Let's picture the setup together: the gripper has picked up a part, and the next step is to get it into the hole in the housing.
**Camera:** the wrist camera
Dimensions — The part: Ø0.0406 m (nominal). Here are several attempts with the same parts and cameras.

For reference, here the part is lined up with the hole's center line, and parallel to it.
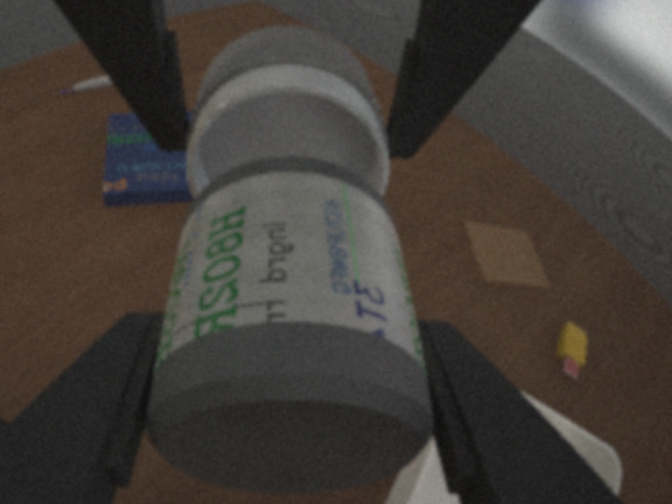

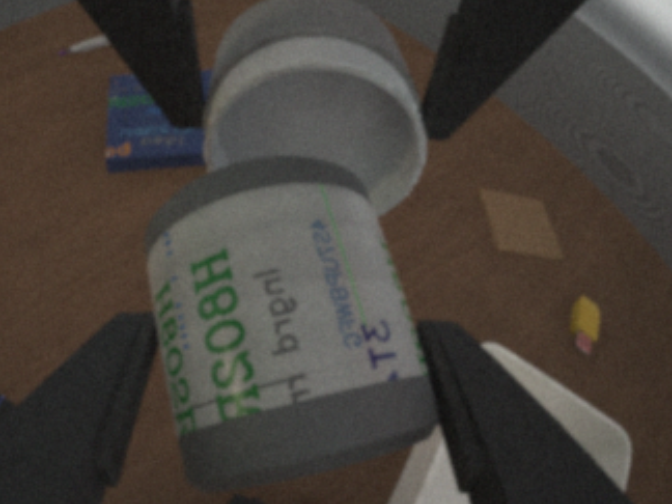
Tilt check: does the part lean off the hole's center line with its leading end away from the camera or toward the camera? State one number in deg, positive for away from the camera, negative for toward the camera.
-15

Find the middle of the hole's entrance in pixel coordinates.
(316, 160)

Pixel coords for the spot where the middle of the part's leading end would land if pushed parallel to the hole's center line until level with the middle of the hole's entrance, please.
(258, 158)

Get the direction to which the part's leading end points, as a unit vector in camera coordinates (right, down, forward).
[-0.22, -0.93, 0.29]

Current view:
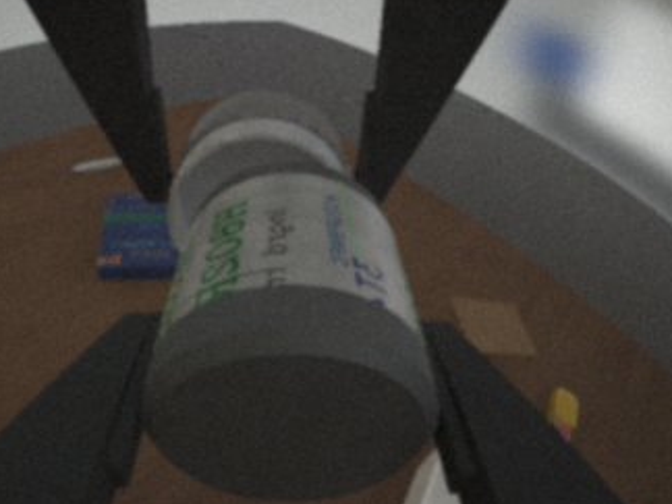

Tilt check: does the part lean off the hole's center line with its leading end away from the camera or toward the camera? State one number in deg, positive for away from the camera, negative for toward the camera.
-3

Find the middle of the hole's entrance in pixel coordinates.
(260, 222)

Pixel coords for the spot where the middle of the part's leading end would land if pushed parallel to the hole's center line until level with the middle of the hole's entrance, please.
(288, 202)

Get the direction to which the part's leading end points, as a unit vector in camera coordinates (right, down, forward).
[0.05, -0.68, 0.73]

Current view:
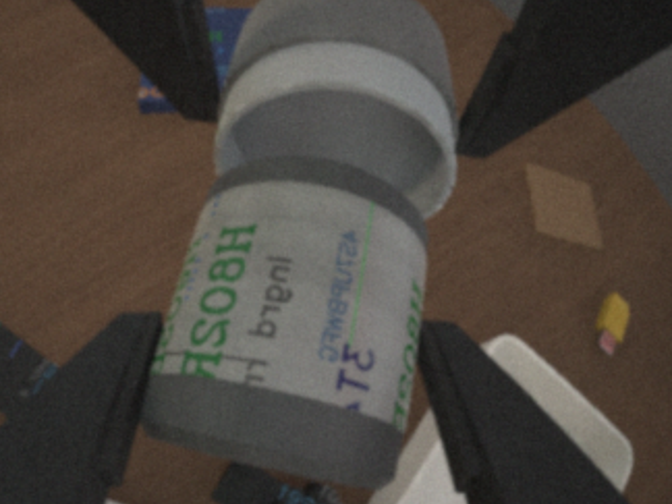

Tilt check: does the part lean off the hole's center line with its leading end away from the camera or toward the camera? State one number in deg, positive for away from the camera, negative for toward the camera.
-3

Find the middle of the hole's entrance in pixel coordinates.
(333, 176)

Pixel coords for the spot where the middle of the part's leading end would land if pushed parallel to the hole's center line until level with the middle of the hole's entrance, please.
(321, 182)

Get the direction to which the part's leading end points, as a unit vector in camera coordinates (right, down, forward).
[0.23, -0.92, 0.31]

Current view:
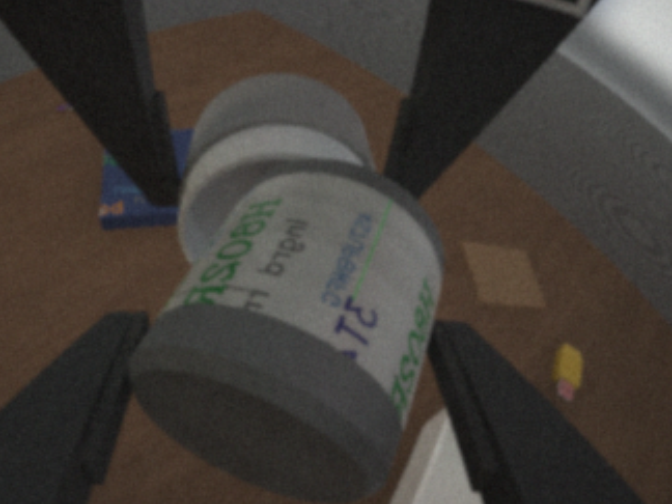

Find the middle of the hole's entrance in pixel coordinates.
(279, 239)

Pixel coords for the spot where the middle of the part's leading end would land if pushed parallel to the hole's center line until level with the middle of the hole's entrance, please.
(336, 205)

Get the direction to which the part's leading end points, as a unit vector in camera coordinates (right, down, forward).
[0.41, -0.73, 0.54]
